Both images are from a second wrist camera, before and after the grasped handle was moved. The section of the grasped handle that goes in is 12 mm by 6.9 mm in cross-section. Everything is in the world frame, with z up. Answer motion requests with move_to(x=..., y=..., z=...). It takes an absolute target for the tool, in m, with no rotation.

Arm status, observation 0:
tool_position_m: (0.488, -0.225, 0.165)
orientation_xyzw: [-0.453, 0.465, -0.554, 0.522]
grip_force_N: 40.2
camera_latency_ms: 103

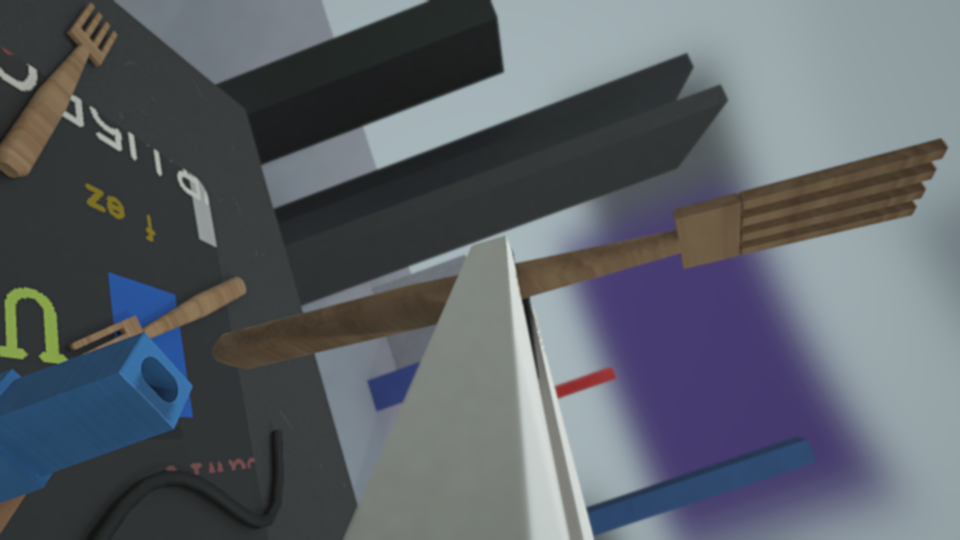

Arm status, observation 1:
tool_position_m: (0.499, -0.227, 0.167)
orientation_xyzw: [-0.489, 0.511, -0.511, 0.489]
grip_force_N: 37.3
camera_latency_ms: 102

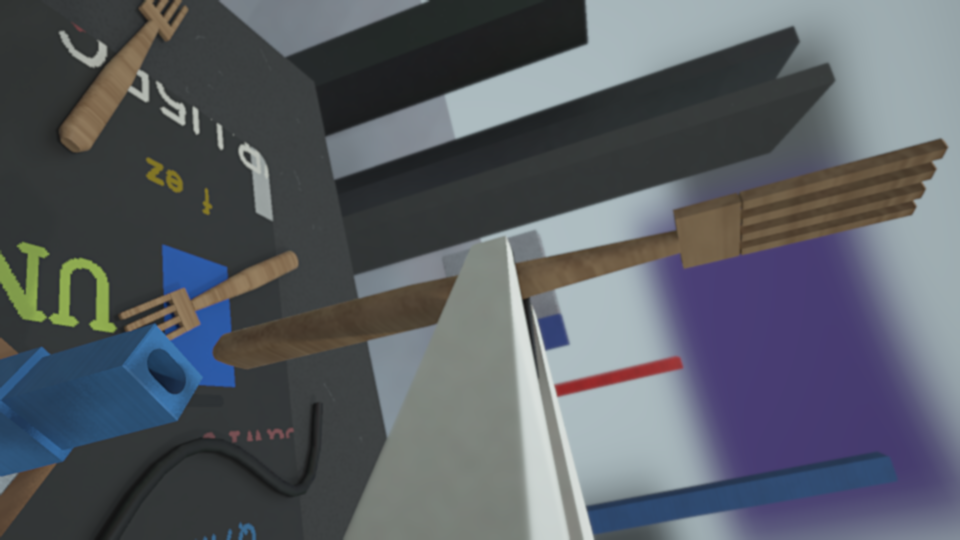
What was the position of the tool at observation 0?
(0.488, -0.225, 0.165)

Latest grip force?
37.3 N

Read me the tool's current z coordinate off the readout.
0.167 m

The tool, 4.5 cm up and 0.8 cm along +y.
move_to(x=0.499, y=-0.219, z=0.212)
